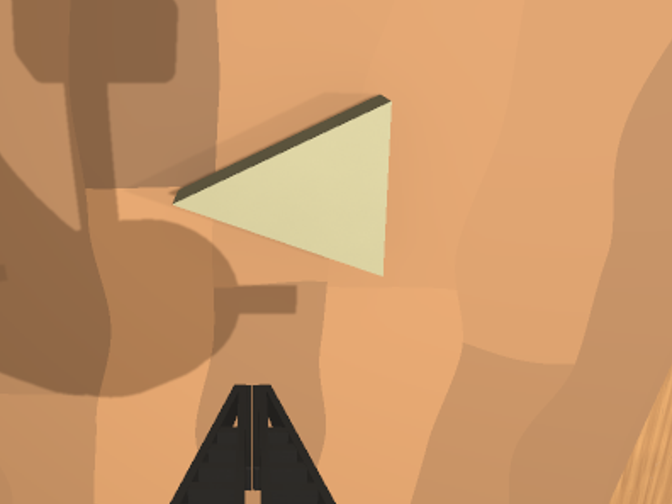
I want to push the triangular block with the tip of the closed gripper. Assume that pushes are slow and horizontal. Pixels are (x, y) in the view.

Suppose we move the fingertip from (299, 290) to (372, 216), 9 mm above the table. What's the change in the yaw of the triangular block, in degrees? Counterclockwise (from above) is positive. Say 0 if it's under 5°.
34
